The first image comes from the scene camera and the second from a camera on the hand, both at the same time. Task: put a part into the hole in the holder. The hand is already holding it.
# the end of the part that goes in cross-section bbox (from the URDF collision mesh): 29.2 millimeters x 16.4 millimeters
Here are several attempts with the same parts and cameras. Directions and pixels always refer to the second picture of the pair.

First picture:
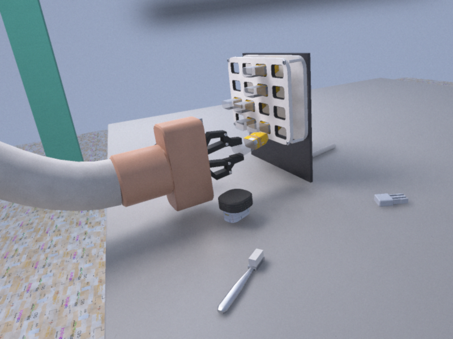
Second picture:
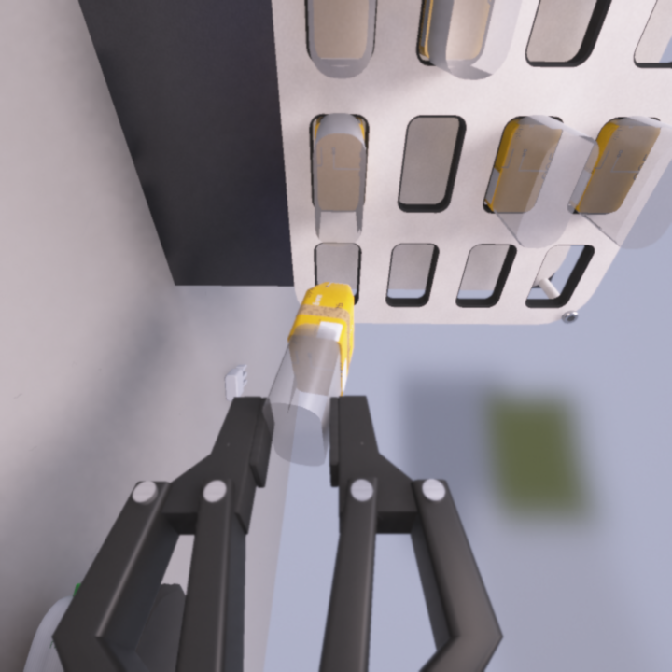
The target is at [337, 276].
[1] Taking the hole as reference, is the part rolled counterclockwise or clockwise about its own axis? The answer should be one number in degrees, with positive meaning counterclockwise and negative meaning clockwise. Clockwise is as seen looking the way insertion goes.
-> 1

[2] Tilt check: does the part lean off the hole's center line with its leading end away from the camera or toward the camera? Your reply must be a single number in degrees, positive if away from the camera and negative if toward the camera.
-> -5

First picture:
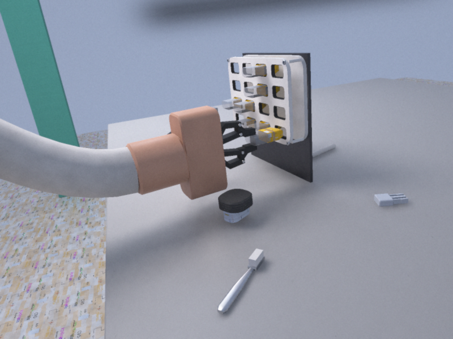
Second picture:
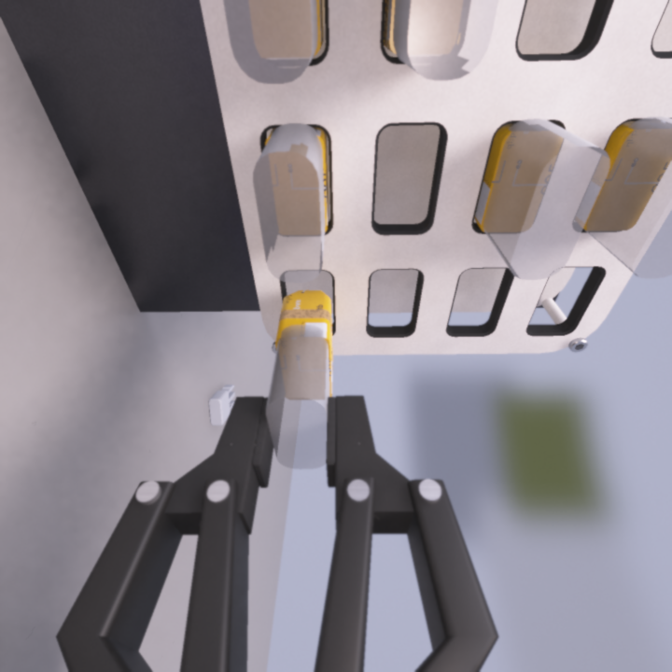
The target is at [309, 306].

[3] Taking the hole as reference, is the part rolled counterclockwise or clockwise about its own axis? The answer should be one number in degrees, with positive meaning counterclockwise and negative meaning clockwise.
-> 0

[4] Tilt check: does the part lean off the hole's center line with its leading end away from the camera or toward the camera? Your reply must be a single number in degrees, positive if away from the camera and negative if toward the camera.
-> 0

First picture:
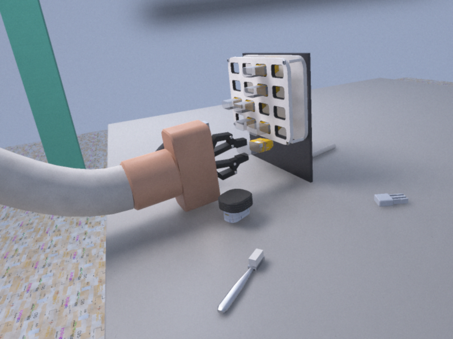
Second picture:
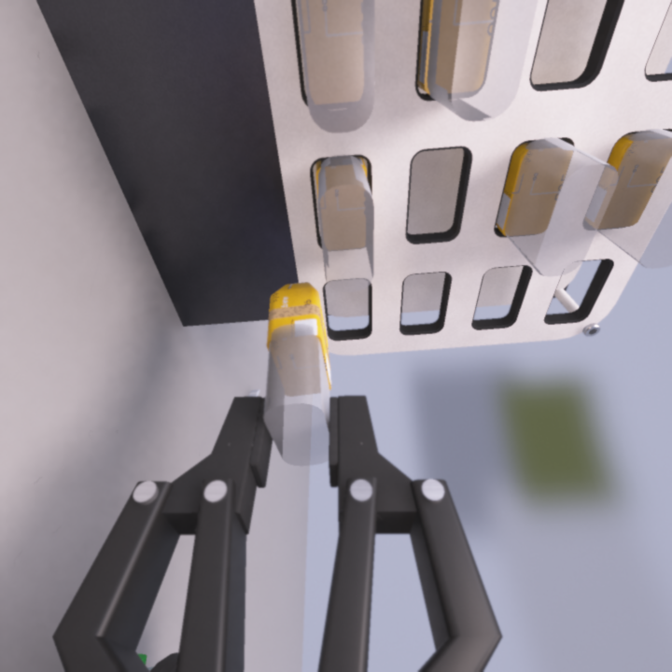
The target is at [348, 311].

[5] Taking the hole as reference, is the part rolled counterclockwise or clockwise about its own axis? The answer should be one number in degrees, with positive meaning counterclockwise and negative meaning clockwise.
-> 3

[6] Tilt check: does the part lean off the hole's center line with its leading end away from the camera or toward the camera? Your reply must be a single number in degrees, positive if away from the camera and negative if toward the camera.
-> -5

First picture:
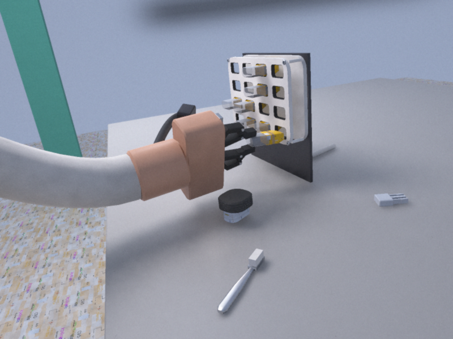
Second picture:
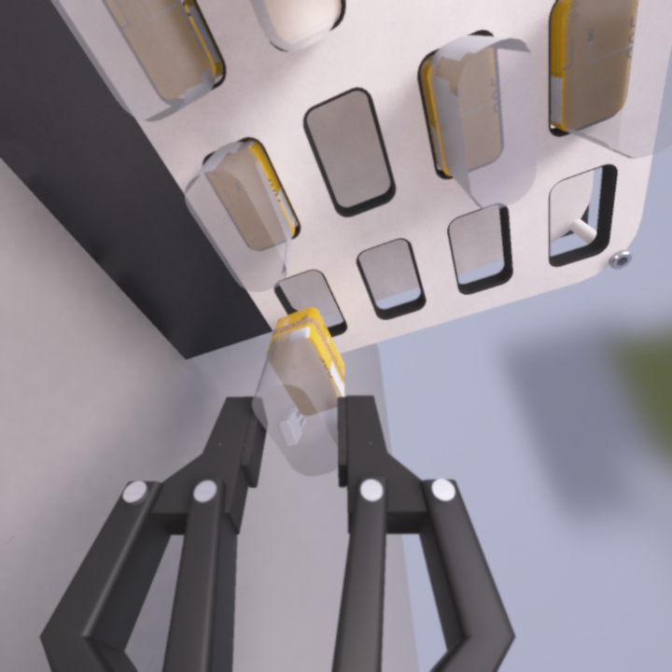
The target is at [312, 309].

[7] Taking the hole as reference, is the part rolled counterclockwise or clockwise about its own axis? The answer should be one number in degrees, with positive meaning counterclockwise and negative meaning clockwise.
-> 2

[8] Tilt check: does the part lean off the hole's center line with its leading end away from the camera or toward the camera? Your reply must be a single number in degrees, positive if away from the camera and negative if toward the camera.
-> 10

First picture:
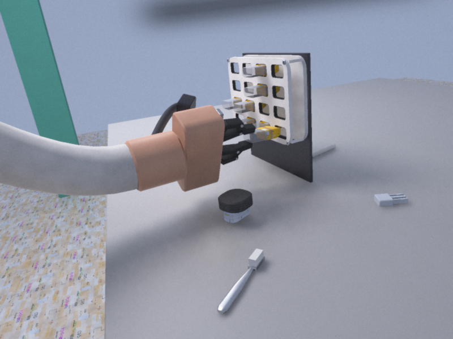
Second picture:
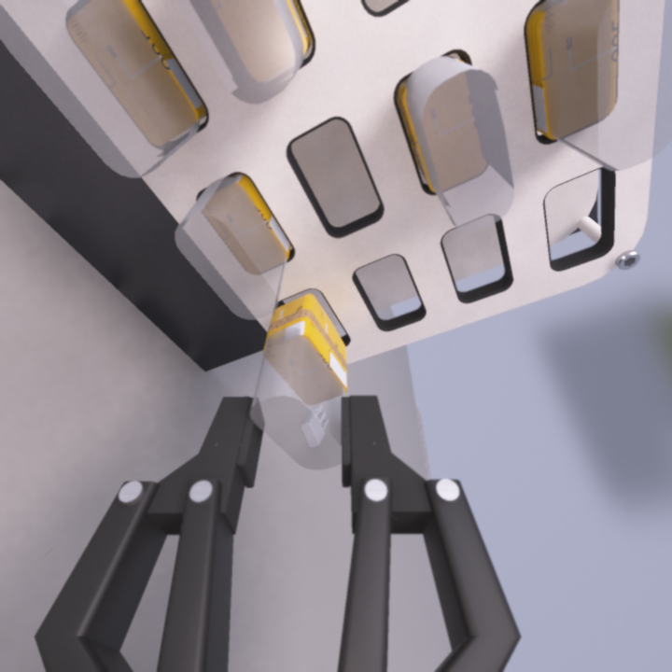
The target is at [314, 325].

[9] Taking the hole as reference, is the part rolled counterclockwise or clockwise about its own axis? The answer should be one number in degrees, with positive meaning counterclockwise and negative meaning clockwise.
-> 2

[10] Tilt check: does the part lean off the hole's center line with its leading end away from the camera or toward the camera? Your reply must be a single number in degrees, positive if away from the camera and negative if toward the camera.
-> 3
